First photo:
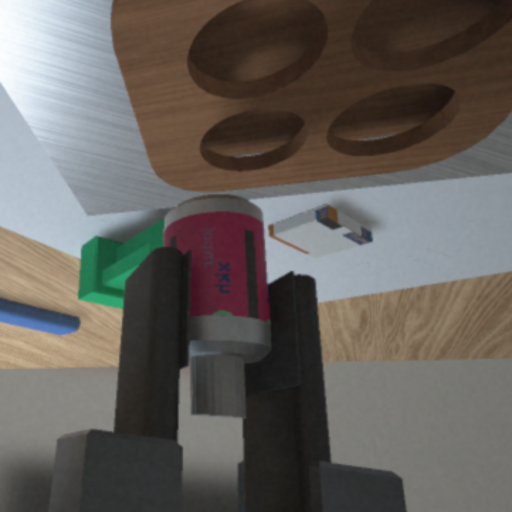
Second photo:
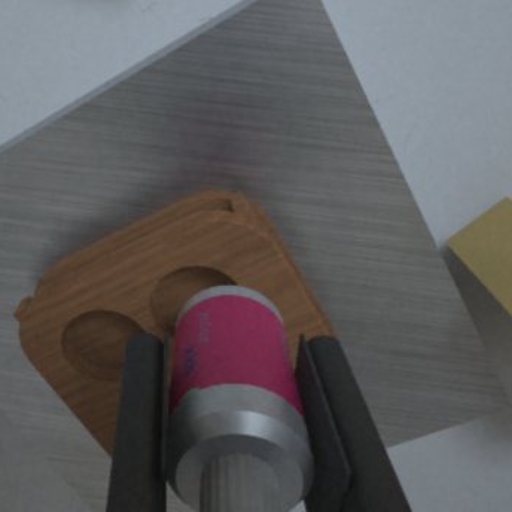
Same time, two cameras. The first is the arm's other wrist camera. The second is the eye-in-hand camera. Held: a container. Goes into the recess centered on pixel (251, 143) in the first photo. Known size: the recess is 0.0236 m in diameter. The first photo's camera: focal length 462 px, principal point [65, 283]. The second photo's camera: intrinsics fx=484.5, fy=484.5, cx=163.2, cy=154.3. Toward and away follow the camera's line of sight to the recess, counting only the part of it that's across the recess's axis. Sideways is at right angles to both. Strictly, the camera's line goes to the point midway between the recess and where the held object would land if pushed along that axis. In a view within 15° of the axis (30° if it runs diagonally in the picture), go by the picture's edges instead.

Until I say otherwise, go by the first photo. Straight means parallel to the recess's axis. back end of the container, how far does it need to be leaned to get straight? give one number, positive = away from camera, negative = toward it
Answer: -2°
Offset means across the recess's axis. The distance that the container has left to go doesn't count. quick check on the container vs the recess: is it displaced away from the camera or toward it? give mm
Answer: away from the camera, 3.2 mm
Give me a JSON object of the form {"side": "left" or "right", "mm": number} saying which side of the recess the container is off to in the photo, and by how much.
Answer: {"side": "left", "mm": 9.5}
